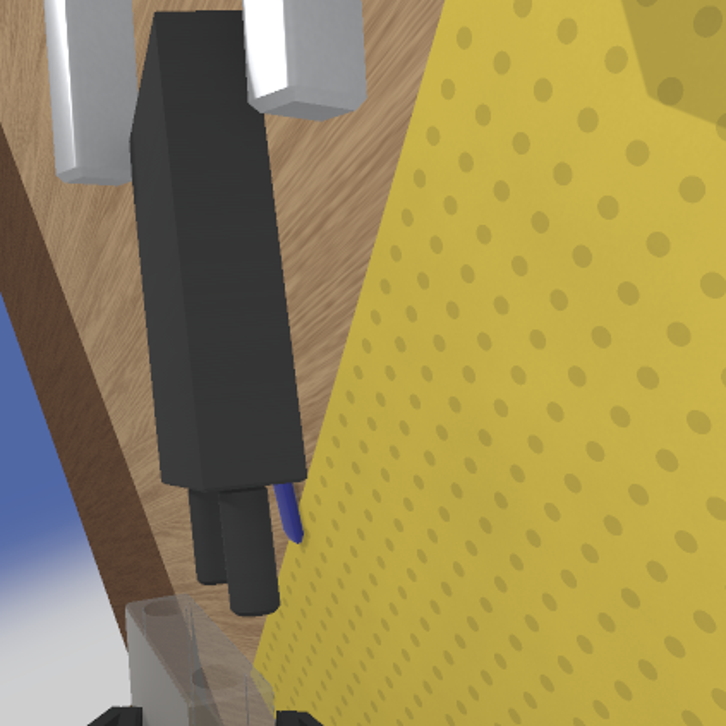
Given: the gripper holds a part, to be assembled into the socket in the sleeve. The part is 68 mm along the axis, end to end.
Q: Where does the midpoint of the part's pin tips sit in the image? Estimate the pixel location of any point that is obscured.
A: (234, 595)
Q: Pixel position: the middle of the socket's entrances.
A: (188, 638)
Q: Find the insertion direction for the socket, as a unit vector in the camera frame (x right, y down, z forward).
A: [0.06, 1.00, 0.04]
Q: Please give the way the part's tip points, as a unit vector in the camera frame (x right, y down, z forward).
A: [0.10, 0.99, -0.13]
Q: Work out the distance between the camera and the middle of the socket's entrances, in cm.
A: 10.9 cm
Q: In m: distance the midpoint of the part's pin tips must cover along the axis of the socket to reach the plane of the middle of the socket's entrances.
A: 0.0055 m
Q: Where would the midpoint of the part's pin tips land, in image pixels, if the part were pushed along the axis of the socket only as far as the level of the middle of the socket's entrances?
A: (237, 638)
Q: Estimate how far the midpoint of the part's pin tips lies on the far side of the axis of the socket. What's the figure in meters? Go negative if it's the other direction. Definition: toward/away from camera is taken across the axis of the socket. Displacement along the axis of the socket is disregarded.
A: -0.0010
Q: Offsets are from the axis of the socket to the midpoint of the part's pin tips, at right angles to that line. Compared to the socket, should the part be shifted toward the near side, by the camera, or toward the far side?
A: Toward the far side, 1.0 mm.
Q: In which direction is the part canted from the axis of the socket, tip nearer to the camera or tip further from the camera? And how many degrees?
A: nearer, 10°
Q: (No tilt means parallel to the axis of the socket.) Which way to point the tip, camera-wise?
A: Away from the camera.
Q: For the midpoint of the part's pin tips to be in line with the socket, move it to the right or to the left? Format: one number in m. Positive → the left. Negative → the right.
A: 0.0062
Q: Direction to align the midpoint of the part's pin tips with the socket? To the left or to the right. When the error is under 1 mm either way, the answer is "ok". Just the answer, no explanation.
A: left
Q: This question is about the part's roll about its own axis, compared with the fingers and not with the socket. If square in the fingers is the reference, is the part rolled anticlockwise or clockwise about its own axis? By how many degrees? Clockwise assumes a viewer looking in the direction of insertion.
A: clockwise, 28°
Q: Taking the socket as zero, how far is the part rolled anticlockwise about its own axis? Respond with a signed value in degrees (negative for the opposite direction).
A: -7
